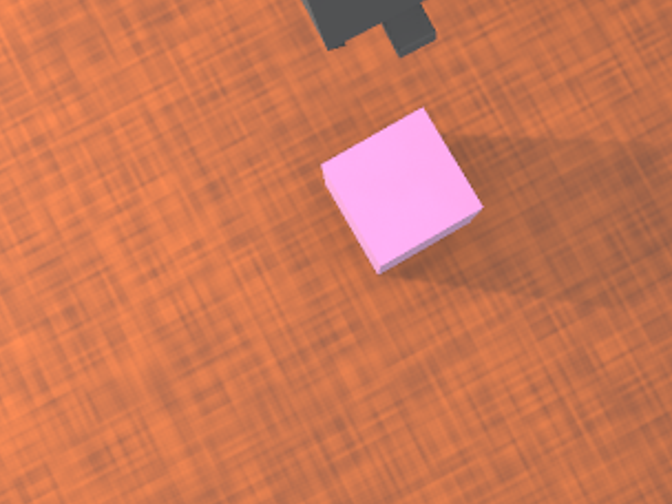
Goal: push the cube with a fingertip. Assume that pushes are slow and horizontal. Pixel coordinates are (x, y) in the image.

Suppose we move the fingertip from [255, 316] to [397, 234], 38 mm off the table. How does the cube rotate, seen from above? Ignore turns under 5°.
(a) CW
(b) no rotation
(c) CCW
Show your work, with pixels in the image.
In the image, it goes mostly right.
The center of mass is at [399, 195]. Projected to the push's height, it's at [401, 188].
The push's line passes below the center of mass.
Pushing right, below the center of mass, turns it counterclockwise.
Answer: c
